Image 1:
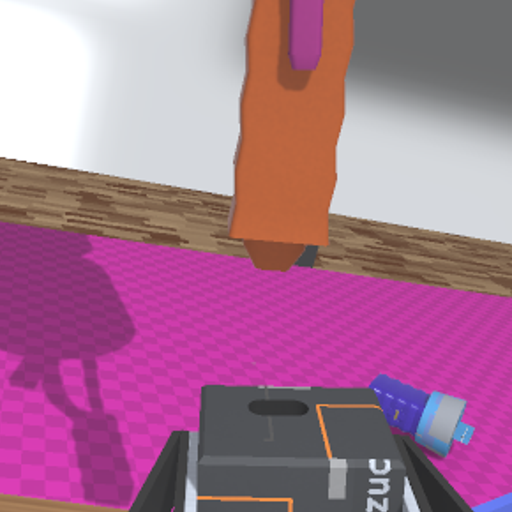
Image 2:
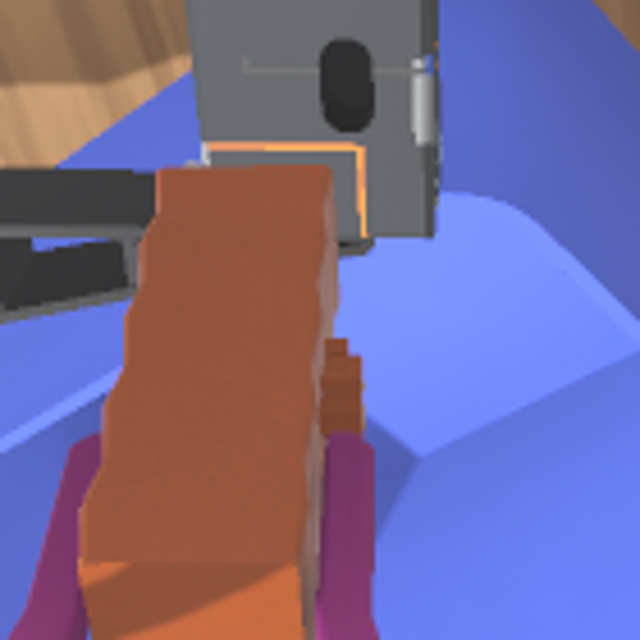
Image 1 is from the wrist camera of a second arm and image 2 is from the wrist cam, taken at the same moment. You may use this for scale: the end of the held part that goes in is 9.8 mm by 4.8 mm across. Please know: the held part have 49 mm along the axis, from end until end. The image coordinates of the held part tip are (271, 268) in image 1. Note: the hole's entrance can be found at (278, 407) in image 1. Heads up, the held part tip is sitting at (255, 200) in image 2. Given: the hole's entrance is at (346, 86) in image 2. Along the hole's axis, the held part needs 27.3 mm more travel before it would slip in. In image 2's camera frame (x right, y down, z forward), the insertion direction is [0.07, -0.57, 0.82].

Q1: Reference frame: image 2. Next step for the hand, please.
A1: Swing the held part's back end 5° to the left and 3° nearer to the camera, pivoting on its tip. Shift the held part 5.6 mm to the right and 0.8 mm further from the camera. Then push it straight in.

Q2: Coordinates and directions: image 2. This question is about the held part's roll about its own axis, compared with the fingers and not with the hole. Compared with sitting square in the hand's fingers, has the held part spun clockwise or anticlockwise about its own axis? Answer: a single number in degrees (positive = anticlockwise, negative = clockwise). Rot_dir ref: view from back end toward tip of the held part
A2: 1
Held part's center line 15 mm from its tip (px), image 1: (281, 173)
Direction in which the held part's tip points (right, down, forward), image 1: [-0.08, 0.97, 0.22]
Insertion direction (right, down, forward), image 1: [0.00, 0.96, 0.27]
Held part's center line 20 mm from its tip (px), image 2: (236, 346)
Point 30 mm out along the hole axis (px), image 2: (313, 240)
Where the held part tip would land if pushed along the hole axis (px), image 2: (294, 65)
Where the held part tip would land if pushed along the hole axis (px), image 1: (266, 423)
